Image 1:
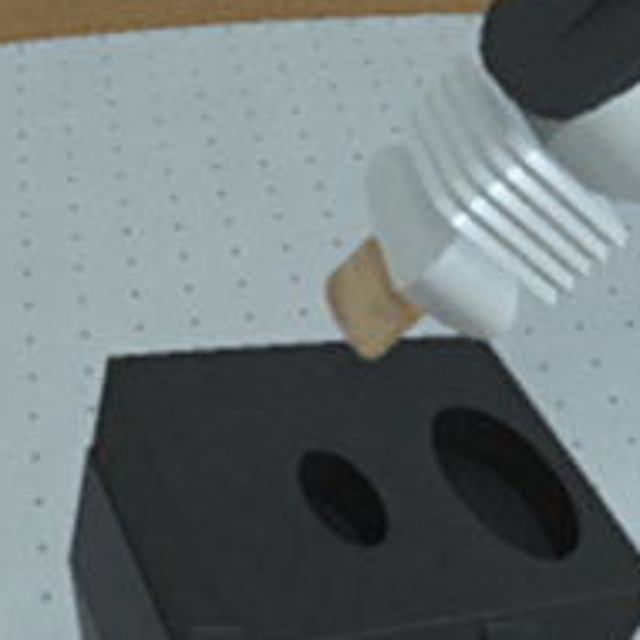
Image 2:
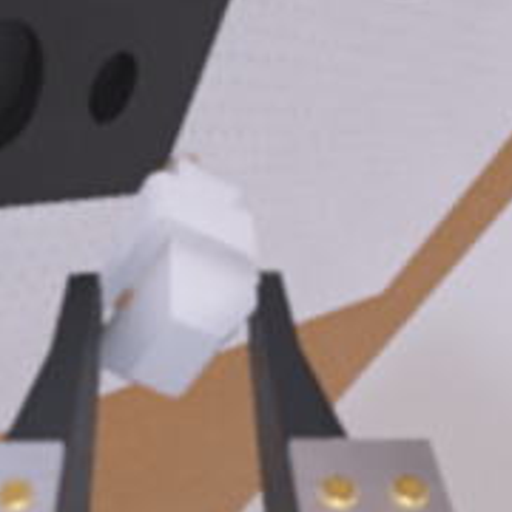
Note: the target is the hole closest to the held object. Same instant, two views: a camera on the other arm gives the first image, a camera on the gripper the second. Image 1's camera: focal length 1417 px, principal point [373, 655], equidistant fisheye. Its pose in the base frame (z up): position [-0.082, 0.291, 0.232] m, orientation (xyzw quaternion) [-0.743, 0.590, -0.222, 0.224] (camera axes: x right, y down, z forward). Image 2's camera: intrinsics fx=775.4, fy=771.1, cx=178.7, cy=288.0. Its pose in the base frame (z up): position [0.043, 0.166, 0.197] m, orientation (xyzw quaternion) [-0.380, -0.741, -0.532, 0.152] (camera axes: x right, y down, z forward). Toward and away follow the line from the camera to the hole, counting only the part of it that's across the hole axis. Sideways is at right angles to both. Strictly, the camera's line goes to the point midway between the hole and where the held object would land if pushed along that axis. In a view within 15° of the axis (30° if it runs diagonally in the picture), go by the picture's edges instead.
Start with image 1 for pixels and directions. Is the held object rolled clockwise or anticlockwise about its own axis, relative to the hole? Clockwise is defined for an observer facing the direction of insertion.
clockwise

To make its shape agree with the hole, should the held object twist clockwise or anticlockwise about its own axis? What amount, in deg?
14° anticlockwise

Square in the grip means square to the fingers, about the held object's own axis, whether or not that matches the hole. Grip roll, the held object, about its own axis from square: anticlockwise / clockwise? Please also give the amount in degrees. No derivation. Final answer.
30° clockwise

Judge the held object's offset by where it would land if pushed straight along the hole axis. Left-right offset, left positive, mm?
6.7 mm

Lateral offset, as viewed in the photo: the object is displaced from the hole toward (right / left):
Left

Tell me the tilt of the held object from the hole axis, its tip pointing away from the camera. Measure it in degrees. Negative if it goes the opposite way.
-13

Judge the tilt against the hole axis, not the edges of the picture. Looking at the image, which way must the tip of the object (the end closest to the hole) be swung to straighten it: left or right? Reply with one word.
right

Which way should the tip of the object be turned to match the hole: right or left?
Right

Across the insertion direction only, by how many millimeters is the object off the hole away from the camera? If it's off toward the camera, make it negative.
+2.4 mm

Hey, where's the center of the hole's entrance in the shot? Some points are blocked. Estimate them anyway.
[342, 496]

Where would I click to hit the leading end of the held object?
[350, 318]

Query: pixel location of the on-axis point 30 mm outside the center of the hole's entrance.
[402, 326]

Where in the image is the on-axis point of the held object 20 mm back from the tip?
[462, 215]

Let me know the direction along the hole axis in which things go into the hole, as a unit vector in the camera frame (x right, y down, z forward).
[-0.27, 0.64, 0.72]

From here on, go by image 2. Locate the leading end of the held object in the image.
[173, 184]

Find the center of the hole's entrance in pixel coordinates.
[112, 88]

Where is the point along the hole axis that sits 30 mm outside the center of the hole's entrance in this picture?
[172, 173]

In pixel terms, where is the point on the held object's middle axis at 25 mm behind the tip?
[174, 251]

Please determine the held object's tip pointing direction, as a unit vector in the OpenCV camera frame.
[-0.01, -0.63, 0.77]

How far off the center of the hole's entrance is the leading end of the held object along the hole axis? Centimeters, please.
2.72 cm

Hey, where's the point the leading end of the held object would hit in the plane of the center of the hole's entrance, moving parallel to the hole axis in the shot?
[121, 109]

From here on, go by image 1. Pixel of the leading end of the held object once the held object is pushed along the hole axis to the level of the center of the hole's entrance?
[301, 471]

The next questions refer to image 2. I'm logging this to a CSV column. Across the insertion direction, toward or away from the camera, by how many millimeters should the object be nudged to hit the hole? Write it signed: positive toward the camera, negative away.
7.0

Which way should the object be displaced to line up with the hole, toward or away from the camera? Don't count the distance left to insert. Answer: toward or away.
toward

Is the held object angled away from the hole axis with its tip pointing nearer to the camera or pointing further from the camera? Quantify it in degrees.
25° further

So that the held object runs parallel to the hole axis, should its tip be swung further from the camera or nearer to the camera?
nearer
